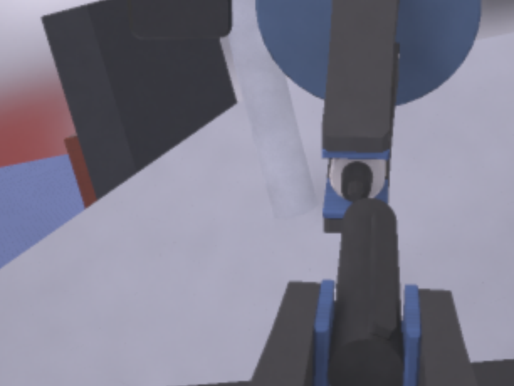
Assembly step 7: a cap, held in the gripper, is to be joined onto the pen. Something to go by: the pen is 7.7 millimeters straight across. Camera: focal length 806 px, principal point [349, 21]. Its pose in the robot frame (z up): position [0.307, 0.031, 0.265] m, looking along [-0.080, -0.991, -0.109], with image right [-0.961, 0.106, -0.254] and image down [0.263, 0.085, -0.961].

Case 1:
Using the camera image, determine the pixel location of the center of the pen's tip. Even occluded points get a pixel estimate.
[354, 197]
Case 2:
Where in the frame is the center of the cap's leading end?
[369, 222]
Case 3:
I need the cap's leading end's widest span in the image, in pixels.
54 px
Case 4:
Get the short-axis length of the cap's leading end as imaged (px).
50 px
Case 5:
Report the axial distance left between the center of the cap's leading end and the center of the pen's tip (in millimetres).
12.2 mm
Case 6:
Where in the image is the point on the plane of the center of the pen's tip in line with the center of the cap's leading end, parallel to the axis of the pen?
[371, 199]
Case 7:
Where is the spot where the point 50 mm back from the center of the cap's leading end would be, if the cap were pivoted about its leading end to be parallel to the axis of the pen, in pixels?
[362, 364]
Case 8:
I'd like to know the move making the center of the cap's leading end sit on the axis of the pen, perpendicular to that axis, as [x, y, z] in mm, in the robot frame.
[3.3, -0.5, 1.4]
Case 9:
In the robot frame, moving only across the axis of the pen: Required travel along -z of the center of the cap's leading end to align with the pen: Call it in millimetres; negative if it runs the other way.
-1.4
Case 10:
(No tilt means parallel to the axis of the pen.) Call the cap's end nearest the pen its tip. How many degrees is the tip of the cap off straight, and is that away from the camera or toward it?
2°, toward the camera
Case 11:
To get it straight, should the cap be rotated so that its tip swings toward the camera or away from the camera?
Away from the camera
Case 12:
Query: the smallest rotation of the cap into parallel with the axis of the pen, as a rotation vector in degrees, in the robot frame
[2, 0, 0]
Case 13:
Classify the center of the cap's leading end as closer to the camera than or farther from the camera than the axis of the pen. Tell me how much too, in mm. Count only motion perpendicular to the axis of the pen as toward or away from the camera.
Farther, 0.3 mm
